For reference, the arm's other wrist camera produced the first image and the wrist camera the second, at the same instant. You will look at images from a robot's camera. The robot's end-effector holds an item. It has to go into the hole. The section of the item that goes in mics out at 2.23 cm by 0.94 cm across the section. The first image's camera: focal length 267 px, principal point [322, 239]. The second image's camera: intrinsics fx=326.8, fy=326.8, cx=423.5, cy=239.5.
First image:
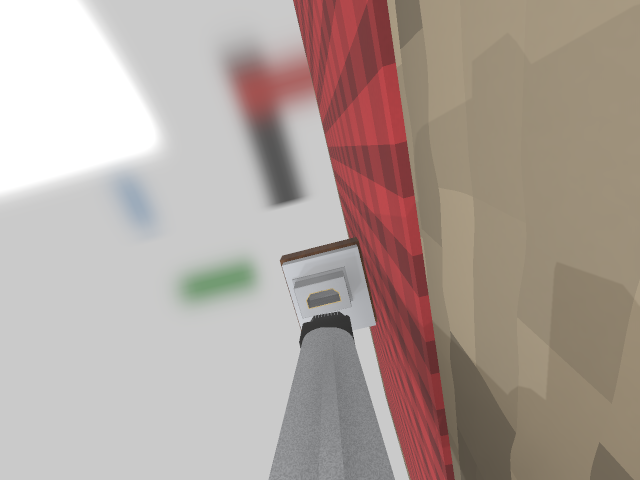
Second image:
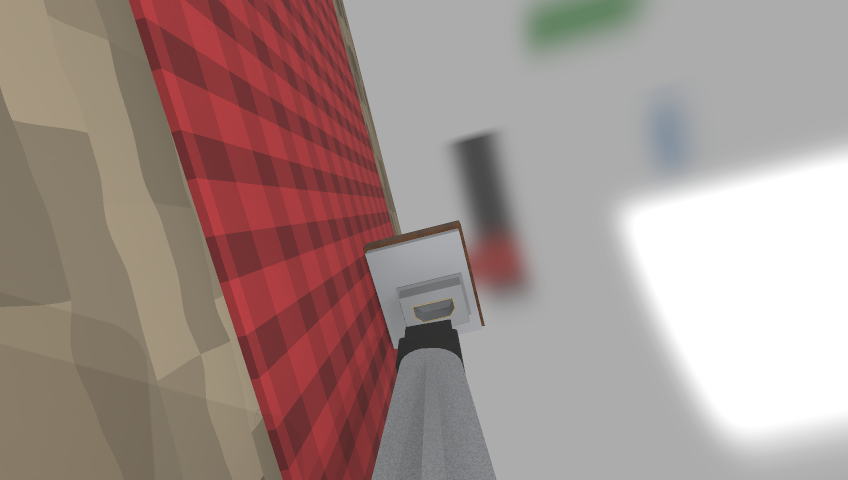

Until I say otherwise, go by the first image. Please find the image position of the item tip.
[327, 320]
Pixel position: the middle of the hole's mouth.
[323, 298]
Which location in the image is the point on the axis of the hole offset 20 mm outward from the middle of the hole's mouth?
[323, 311]
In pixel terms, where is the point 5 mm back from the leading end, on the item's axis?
[327, 324]
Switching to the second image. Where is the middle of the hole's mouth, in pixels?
[434, 310]
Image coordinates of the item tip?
[429, 331]
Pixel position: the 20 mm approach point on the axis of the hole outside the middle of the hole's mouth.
[435, 327]
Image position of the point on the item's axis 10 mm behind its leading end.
[430, 343]
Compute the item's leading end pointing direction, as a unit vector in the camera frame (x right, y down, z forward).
[0.00, -0.29, 0.96]
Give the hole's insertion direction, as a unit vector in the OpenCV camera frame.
[0.02, -0.22, 0.98]
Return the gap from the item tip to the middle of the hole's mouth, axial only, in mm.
27.2 mm
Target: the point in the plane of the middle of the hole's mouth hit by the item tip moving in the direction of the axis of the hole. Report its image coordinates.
[429, 307]
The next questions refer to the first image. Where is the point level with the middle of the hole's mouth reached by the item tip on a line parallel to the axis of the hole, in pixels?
[327, 300]
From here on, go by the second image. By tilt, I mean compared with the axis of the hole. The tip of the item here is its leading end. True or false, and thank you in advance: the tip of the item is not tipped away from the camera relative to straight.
True
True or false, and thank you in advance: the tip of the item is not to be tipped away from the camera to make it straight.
False
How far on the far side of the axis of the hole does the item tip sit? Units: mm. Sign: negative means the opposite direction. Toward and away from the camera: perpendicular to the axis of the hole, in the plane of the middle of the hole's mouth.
-2.0
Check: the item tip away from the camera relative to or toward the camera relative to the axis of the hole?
Toward
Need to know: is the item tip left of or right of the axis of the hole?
Left
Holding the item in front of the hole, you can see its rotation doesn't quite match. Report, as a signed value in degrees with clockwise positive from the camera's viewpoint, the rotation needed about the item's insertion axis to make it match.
-3.4 degrees
